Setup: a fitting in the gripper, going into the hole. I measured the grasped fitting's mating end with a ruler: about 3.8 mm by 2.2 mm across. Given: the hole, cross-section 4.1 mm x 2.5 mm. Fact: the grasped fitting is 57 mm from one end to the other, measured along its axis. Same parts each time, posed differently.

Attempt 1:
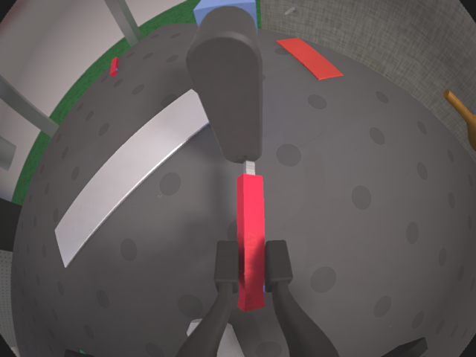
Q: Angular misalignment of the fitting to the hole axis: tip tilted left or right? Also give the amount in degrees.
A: left, 1 degree

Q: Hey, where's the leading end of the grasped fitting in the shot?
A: (249, 162)

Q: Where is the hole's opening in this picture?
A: (241, 157)

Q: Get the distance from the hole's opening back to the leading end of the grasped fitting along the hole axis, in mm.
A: 2 mm

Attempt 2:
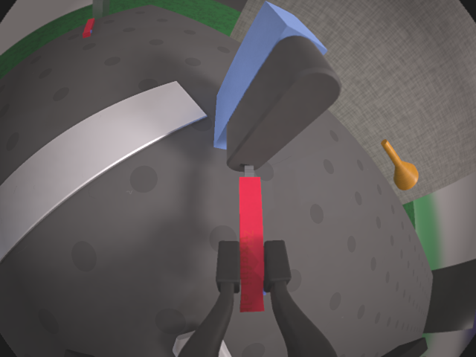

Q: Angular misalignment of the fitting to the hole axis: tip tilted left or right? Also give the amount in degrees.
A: right, 1 degree

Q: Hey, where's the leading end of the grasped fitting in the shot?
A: (248, 166)

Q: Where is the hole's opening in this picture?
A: (244, 165)

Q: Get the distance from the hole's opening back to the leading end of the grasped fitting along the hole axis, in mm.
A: 0 mm

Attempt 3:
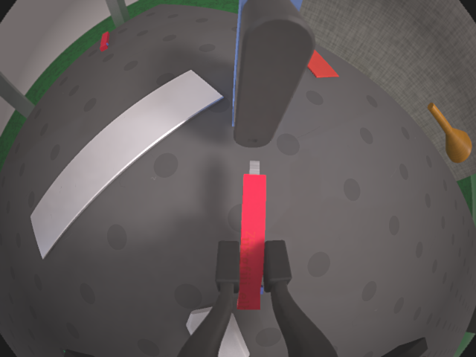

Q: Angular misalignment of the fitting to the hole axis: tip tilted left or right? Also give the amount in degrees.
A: right, 2 degrees

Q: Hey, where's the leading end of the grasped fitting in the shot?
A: (254, 161)

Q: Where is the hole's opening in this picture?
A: (252, 140)

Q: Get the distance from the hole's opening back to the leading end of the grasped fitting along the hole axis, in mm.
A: 8 mm

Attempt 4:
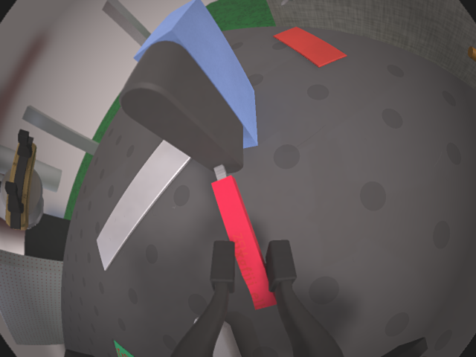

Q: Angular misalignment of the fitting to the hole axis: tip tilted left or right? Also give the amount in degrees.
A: left, 19 degrees

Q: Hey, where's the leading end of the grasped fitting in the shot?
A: (218, 166)

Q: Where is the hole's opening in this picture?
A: (224, 168)

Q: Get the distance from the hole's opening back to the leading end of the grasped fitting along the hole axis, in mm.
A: 1 mm

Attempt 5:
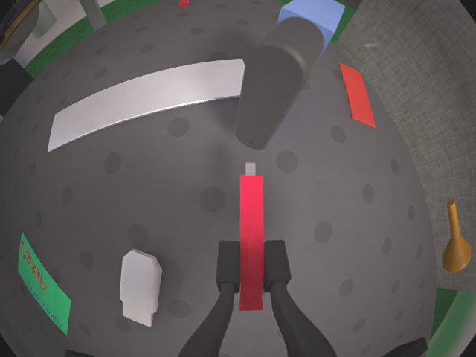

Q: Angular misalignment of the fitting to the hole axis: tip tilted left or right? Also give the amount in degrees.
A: left, 28 degrees

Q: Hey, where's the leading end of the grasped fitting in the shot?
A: (250, 163)

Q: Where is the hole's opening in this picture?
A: (248, 140)

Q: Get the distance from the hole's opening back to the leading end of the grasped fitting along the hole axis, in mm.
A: 10 mm

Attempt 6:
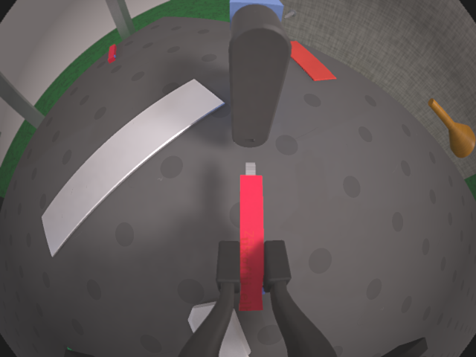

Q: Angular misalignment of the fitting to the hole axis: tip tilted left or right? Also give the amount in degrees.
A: 0 degrees

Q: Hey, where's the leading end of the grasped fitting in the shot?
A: (250, 163)

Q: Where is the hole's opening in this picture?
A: (249, 140)

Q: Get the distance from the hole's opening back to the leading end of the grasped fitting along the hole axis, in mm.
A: 11 mm

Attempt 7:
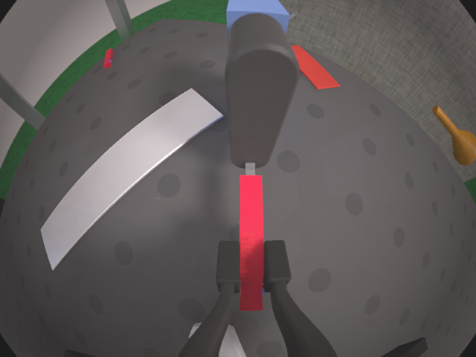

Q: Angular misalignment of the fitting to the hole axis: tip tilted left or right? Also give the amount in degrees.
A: 0 degrees

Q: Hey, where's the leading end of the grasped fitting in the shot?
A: (250, 163)

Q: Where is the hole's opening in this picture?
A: (249, 163)

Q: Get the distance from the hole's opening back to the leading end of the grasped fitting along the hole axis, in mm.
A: 0 mm

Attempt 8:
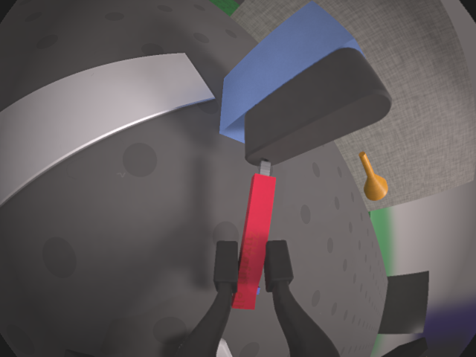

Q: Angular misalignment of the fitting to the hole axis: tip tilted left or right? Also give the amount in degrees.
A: right, 10 degrees

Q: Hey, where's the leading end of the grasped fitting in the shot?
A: (265, 162)

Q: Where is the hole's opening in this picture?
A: (263, 160)

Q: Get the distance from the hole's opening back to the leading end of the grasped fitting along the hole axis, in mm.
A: 1 mm
